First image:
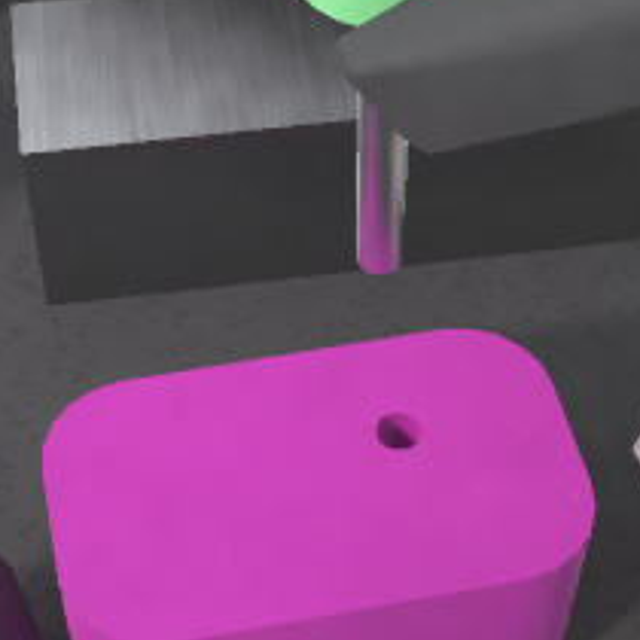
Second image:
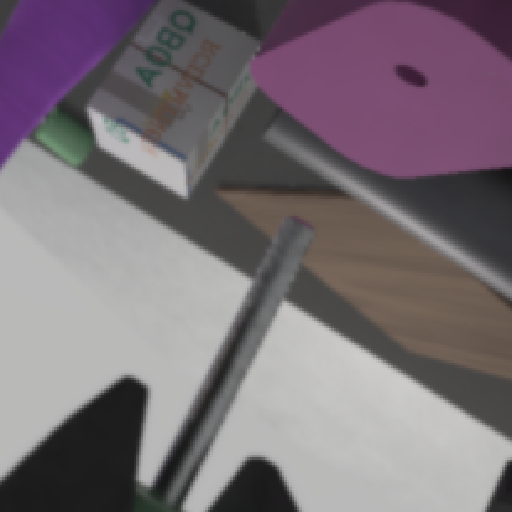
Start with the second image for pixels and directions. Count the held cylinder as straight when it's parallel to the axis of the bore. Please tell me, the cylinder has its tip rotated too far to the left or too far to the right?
Too far to the left.

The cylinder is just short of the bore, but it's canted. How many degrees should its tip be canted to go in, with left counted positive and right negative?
-3°

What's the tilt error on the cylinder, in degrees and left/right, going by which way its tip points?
3° left

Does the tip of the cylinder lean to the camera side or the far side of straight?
It leans to the camera side, by 4°.

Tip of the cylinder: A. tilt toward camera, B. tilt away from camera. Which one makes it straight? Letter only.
B

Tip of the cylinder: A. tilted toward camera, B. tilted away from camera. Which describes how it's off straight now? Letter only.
A

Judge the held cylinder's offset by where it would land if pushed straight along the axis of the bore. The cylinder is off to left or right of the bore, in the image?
Left

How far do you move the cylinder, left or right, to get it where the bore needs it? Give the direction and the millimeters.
3 mm right

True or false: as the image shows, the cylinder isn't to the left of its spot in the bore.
False

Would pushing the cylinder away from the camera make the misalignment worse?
Yes

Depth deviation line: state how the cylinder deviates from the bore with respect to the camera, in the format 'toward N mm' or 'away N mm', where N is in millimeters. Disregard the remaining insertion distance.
away 2 mm

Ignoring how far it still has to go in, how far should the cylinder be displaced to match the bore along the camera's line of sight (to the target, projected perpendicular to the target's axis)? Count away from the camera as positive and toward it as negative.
-2 mm
